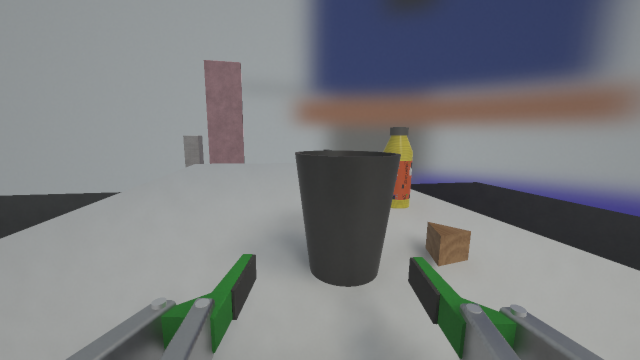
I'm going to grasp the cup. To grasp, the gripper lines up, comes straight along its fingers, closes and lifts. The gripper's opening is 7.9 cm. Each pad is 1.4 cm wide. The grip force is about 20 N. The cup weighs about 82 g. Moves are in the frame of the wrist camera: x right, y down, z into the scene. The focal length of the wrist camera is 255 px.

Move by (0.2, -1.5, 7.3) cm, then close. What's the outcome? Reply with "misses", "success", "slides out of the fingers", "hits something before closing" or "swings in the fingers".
hits something before closing

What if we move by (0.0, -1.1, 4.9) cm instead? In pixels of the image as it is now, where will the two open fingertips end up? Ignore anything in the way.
(273, 227) and (384, 229)

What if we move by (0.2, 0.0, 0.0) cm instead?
(259, 266) and (412, 269)

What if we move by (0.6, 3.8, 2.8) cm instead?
(276, 311) and (401, 313)

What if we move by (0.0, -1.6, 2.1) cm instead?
(265, 228) and (396, 230)

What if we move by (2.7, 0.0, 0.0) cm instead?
(307, 266) and (460, 269)

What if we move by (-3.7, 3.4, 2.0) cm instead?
(203, 311) and (335, 313)

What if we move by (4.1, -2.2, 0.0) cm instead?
(335, 224) and (488, 226)

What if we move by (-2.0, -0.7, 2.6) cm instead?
(235, 241) and (362, 243)
